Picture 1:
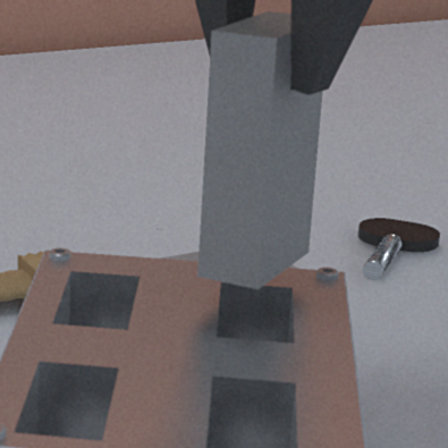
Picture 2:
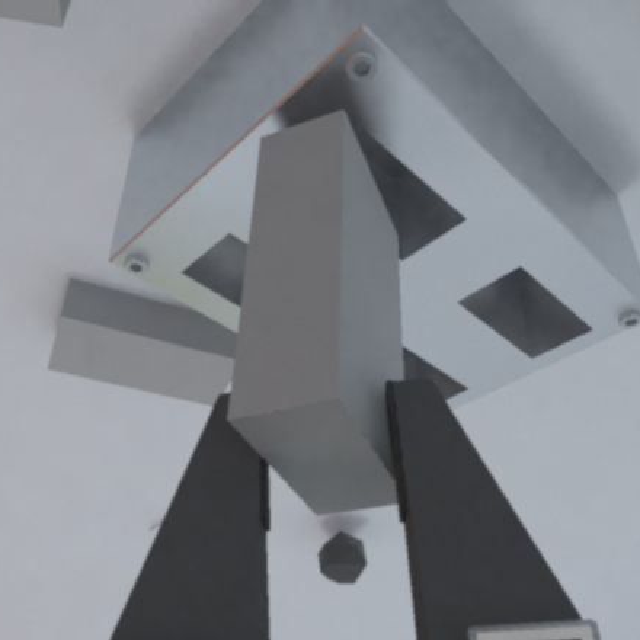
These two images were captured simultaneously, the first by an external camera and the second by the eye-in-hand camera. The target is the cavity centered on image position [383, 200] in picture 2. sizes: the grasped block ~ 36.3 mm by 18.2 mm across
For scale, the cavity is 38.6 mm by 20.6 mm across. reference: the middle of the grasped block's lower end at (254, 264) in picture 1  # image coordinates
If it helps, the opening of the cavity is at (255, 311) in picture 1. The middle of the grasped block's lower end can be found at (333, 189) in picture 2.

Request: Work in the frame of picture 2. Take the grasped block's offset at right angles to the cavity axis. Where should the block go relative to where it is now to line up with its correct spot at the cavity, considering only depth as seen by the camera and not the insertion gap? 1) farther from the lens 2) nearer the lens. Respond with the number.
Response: 1
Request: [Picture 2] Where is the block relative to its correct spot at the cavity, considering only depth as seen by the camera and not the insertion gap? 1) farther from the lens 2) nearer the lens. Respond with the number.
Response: 2
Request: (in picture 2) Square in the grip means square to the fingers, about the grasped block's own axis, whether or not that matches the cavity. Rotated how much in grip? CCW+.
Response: +19°
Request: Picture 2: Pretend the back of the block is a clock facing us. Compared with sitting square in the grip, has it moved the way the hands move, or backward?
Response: It has moved backward, 19°.
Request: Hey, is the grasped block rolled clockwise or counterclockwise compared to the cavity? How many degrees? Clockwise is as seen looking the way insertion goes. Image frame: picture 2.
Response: clockwise, 23°
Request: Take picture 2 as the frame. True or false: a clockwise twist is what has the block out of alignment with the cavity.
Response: True
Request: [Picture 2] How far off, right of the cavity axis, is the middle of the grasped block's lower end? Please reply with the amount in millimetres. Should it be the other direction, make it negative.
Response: -11.1
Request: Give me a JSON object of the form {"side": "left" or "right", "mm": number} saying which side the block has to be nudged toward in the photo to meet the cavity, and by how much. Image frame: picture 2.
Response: {"side": "right", "mm": 11.1}
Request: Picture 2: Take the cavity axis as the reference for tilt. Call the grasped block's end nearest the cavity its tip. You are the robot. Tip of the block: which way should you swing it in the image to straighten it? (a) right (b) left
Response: b
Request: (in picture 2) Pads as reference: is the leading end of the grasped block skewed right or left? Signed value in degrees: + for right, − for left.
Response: 5
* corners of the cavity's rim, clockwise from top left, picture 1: (220, 282), (292, 287), (294, 343), (215, 337)
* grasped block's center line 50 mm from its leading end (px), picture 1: (266, 92)
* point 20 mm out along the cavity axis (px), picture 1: (261, 244)
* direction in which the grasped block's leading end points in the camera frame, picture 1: [0.00, 0.93, 0.36]
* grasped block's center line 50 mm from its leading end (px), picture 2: (328, 374)
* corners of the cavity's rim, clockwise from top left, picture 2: (293, 179), (359, 125), (467, 219), (402, 261)
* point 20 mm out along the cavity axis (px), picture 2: (387, 262)
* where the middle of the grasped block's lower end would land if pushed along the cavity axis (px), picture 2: (333, 165)
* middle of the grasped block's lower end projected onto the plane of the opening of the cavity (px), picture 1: (252, 289)
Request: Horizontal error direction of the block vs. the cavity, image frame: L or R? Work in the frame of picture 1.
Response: L
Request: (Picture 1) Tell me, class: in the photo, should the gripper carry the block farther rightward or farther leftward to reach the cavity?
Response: It should carry it farther rightward.
